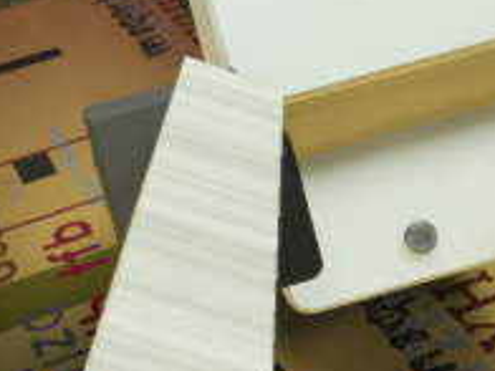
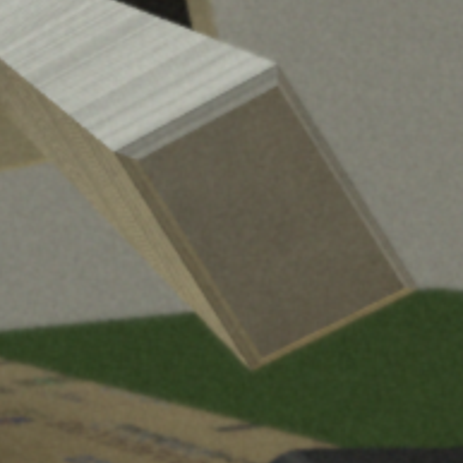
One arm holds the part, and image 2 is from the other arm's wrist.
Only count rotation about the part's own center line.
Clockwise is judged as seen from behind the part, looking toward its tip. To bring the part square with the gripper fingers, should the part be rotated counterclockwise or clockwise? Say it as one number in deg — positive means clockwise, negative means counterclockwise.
-19
